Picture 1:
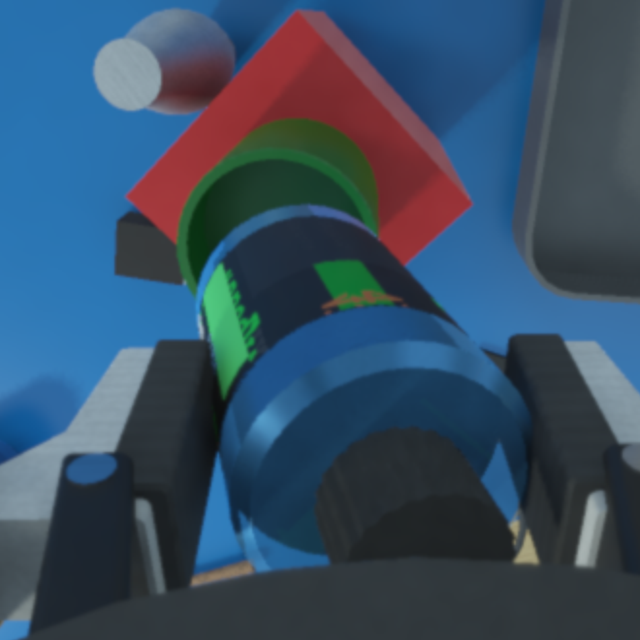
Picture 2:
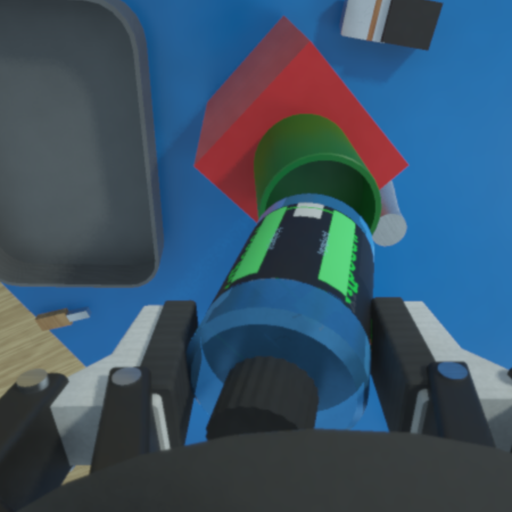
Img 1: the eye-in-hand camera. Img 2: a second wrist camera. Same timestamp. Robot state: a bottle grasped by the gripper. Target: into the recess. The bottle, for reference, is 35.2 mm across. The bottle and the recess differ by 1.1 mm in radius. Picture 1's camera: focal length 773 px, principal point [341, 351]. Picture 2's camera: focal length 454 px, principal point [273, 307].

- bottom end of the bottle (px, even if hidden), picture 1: [298, 301]
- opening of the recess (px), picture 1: [277, 252]
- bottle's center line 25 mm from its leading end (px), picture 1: [328, 364]
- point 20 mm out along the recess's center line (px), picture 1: [265, 283]
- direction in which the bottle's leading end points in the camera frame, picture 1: [-0.23, -0.42, 0.88]
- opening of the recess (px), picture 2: [320, 215]
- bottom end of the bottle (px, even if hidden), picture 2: [311, 250]
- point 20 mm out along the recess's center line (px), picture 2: [330, 244]
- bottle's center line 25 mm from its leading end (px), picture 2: [298, 297]
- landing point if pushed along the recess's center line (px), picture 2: [301, 212]
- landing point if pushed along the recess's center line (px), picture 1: [308, 258]

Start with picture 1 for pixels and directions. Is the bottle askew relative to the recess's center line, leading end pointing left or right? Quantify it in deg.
left, 15.1°

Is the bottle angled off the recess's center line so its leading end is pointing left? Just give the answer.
yes

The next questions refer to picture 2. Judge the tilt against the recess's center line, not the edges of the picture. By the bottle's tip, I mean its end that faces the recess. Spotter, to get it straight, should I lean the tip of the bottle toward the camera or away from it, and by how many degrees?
Toward the camera, 7.1°

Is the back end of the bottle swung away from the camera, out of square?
No
